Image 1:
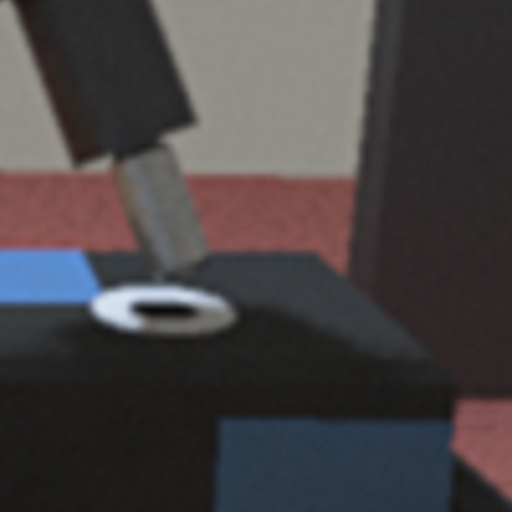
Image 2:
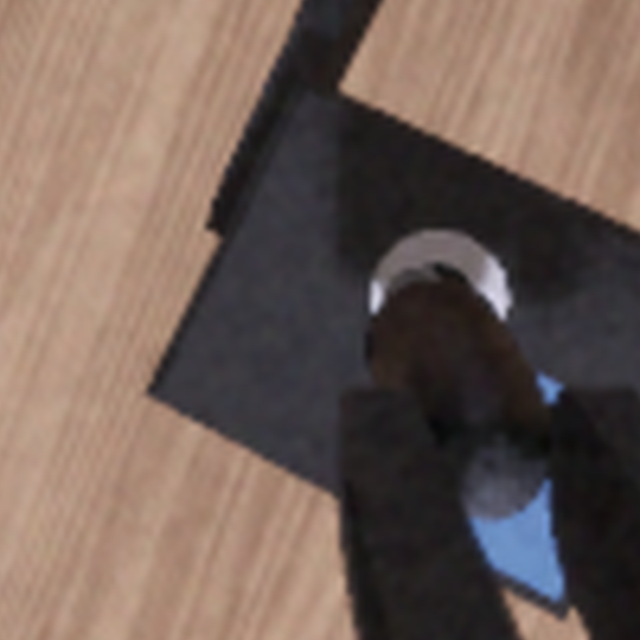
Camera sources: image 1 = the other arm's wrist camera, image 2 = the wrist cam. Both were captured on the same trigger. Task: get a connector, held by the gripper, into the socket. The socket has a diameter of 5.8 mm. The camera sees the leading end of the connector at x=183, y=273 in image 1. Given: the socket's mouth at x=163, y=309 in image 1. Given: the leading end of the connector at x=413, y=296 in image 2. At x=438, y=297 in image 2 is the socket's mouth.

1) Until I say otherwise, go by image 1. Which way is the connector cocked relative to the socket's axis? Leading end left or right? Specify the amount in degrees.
Right, 23 degrees
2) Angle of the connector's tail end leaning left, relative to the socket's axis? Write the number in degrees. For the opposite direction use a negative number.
23
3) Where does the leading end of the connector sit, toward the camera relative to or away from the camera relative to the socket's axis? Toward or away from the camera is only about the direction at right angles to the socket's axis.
Away
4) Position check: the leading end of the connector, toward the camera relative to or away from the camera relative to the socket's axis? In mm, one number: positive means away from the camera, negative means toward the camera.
1
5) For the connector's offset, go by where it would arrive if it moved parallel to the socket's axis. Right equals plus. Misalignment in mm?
1 mm
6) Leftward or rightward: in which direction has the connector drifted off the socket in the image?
Rightward
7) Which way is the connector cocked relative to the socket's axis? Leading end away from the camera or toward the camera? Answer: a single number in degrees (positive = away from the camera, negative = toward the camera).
-11
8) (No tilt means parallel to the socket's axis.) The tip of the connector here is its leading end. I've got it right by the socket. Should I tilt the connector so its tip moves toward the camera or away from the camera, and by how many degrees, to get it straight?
Tip away from the camera, 11°
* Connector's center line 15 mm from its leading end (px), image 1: x=118, y=101
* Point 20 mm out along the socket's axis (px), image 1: x=175, y=66
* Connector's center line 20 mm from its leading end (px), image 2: x=456, y=391
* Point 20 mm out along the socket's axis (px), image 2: x=426, y=283
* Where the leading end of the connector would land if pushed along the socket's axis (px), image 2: x=415, y=298
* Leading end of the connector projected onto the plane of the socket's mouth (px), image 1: x=181, y=306
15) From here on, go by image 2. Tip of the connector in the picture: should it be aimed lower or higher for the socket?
lower
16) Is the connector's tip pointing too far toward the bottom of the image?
No
